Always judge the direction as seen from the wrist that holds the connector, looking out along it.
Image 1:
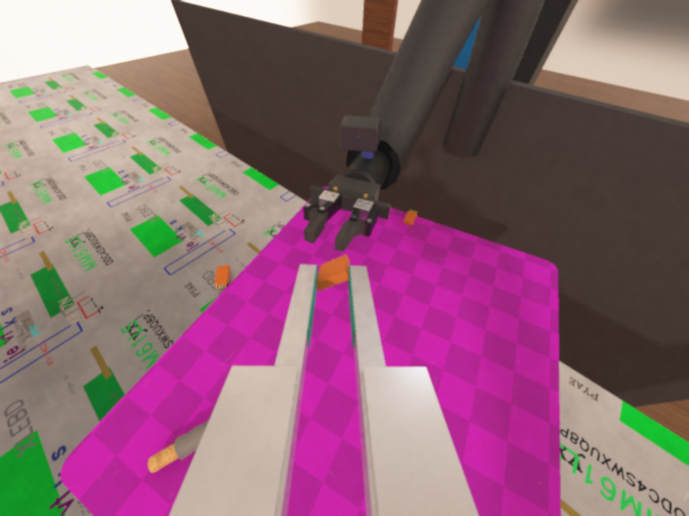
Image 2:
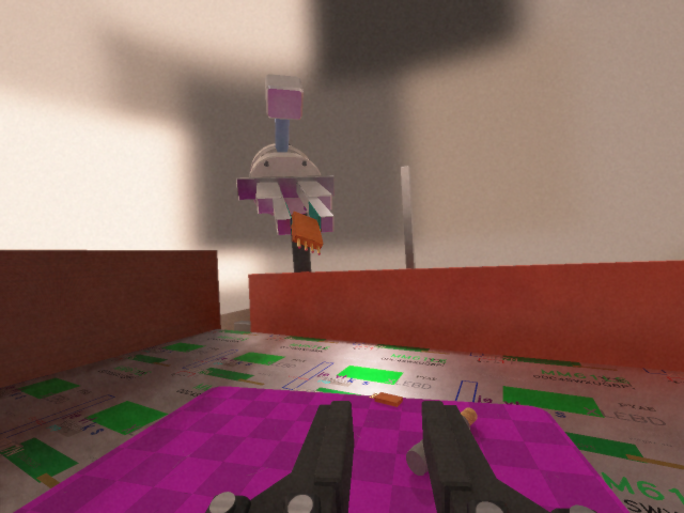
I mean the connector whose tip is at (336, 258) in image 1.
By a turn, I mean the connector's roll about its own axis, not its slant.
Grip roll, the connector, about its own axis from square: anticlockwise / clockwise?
anticlockwise
